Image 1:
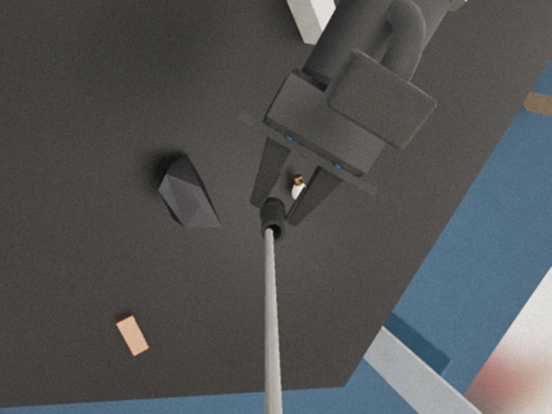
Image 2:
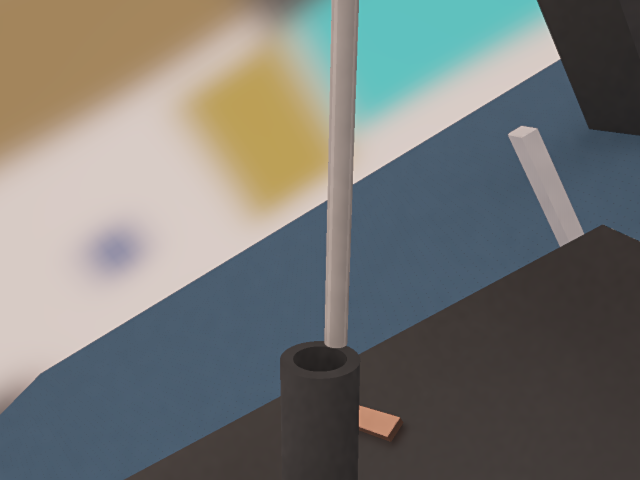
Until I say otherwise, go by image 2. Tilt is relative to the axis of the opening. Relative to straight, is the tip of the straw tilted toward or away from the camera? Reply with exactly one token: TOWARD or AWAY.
AWAY
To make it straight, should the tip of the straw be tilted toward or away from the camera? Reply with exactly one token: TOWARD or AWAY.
TOWARD
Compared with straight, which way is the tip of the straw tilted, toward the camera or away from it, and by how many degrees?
Away from the camera, 2°
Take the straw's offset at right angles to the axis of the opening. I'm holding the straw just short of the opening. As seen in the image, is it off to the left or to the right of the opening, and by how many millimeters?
To the right, 2.8 mm
